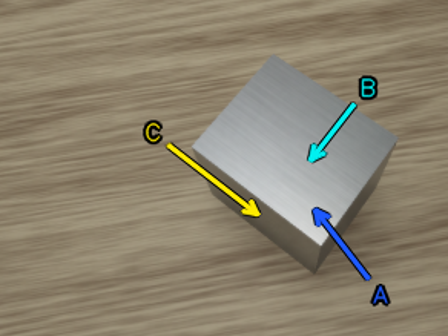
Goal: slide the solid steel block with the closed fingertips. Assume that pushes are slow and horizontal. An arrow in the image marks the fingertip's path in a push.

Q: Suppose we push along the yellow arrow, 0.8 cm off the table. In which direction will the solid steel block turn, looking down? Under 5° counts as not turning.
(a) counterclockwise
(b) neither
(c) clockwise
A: a
